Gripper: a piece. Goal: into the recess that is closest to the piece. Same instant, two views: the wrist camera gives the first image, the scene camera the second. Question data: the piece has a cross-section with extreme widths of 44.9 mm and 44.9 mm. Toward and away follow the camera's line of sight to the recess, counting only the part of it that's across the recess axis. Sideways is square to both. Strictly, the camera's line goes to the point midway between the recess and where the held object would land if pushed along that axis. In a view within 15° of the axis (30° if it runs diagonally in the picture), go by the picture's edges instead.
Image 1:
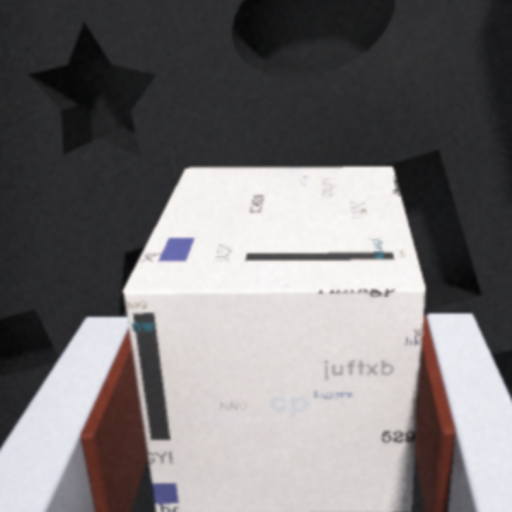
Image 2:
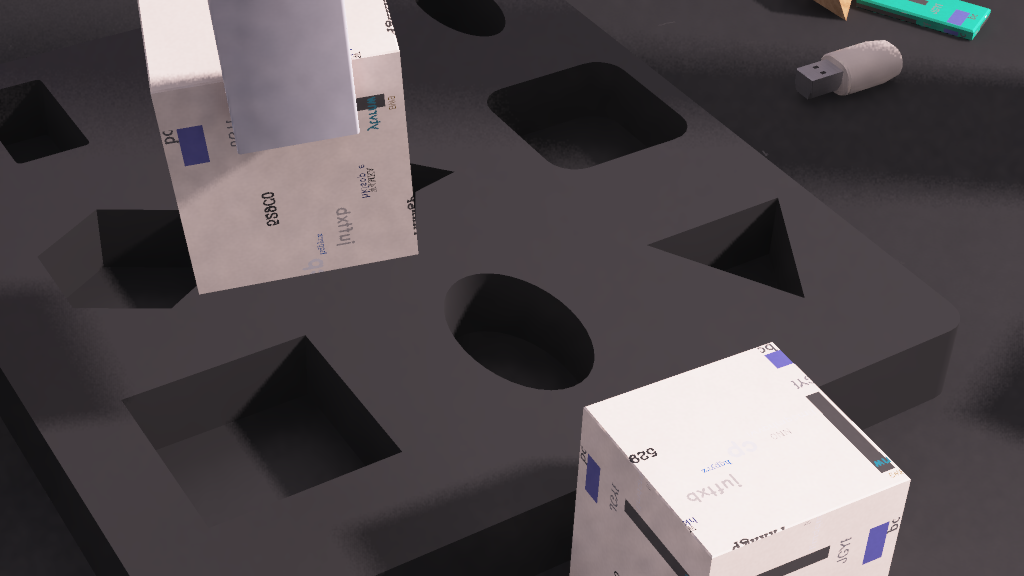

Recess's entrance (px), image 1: (386, 245)
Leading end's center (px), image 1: (292, 260)
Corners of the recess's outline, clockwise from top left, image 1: (289, 193), (439, 149), (482, 296), (338, 330)
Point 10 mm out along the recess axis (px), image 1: (381, 256)
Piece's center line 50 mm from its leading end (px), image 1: (282, 387)
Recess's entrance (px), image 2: (260, 425)
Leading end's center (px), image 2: (293, 195)
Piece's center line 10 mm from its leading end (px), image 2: (288, 162)
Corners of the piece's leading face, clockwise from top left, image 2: (175, 138), (380, 103), (418, 255), (199, 295)
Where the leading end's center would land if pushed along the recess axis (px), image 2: (301, 371)
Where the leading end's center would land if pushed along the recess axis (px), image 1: (332, 205)
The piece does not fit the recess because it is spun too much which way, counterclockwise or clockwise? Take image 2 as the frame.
clockwise
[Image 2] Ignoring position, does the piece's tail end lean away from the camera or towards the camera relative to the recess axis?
Towards
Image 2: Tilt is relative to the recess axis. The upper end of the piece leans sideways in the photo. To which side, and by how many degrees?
Left, 5°
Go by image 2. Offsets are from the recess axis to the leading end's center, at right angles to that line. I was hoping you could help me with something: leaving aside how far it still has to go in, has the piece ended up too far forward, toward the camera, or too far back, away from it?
back
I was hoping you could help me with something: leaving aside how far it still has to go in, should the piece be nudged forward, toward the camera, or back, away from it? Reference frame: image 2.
forward
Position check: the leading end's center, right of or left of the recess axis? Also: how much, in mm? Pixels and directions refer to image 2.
Right, 9.8 mm
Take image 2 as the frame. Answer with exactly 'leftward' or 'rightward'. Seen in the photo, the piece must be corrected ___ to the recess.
leftward
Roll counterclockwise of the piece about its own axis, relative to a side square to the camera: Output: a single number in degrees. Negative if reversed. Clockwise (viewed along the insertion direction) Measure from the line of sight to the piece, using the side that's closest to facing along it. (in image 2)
1
